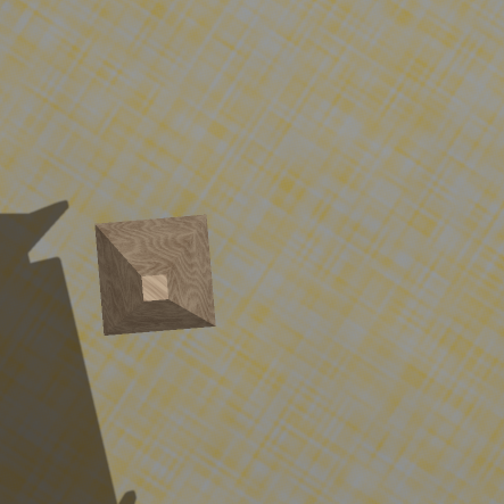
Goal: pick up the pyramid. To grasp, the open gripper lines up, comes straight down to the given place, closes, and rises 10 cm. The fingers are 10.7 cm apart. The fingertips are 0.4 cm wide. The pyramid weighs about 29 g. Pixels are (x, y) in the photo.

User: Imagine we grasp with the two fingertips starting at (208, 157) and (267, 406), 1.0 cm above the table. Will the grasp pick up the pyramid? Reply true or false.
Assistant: false
